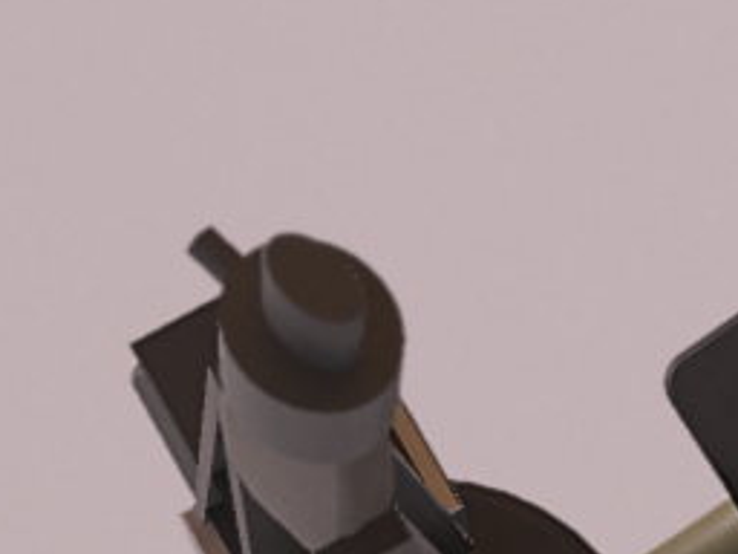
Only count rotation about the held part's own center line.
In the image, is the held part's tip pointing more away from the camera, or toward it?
toward

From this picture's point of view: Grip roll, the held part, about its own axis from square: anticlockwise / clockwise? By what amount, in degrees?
anticlockwise, 16.9°

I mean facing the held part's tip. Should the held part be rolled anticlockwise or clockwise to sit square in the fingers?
clockwise
